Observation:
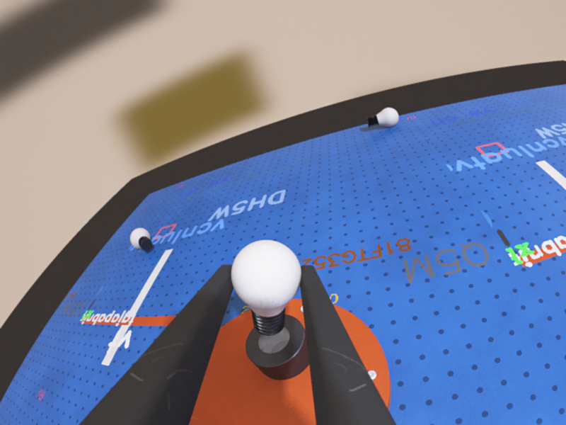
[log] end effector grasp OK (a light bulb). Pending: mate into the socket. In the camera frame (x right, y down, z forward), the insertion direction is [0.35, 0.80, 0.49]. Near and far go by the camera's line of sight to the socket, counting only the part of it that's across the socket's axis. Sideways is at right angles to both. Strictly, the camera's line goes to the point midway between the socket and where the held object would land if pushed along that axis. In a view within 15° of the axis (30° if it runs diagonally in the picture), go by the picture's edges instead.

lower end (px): (269, 323)
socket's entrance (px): (273, 339)
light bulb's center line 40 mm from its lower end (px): (265, 253)
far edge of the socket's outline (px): (266, 329)
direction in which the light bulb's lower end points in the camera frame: [0.00, 0.85, 0.53]
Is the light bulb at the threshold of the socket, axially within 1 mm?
no
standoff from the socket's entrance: 12.3 mm
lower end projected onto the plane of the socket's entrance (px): (279, 337)
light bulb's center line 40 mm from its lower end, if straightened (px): (224, 257)
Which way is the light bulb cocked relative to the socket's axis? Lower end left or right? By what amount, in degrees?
left, 18°
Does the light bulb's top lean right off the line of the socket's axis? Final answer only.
yes
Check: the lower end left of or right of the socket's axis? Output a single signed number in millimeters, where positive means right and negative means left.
2.4
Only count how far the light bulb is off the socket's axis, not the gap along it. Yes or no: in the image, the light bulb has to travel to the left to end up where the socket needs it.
Yes
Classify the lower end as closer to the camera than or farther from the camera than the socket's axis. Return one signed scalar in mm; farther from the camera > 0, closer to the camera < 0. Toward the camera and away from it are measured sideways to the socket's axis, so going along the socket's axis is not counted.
-1.4
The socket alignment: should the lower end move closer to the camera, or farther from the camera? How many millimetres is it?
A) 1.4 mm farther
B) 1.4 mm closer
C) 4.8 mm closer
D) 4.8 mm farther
A
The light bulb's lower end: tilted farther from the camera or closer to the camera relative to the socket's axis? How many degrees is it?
farther, 11°
